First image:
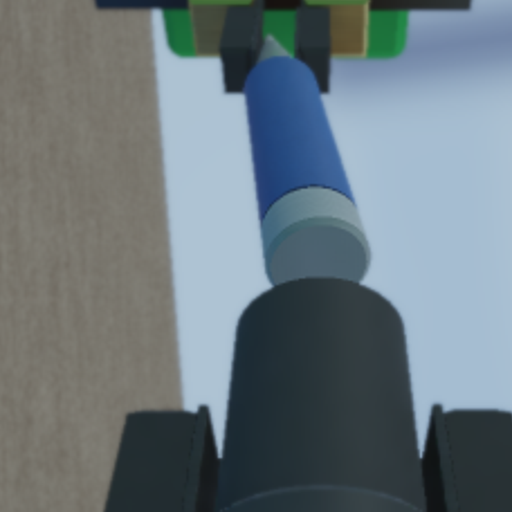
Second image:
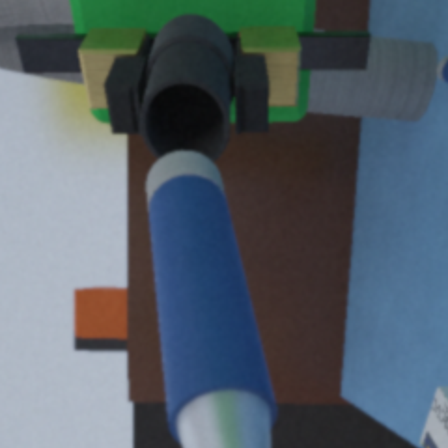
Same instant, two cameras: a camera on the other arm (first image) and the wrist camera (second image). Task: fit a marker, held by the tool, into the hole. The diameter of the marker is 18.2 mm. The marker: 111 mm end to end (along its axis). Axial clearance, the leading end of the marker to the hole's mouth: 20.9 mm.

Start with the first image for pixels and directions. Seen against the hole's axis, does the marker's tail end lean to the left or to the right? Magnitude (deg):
Left, 7.5°

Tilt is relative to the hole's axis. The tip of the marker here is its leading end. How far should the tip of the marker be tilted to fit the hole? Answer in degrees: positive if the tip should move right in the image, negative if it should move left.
-7.5°

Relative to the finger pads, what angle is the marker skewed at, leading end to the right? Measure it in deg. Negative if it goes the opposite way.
7.5

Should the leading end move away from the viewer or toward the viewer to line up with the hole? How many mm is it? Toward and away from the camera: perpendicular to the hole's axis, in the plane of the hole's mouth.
Toward, 5.6 mm

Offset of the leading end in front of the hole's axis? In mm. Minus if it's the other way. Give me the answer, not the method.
-5.6

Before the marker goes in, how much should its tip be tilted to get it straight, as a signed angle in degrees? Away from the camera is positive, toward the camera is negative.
+5.7°
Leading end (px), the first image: (319, 266)
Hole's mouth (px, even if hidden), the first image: (320, 336)
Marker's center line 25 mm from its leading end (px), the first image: (302, 189)
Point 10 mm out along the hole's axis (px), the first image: (320, 287)
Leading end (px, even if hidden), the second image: (184, 184)
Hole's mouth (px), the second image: (185, 127)
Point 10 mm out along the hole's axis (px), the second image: (183, 142)
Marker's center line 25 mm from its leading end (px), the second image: (194, 247)
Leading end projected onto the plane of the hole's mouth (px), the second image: (187, 148)
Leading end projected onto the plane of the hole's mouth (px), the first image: (319, 362)

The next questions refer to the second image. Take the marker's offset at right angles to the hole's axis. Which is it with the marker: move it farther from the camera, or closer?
Move it closer to the camera, 5.5 mm.
